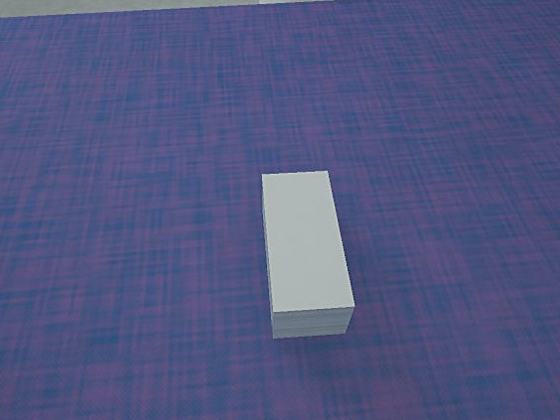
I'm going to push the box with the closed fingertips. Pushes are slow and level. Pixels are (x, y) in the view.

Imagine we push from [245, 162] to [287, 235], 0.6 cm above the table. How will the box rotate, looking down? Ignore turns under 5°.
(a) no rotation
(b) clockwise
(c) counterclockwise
a
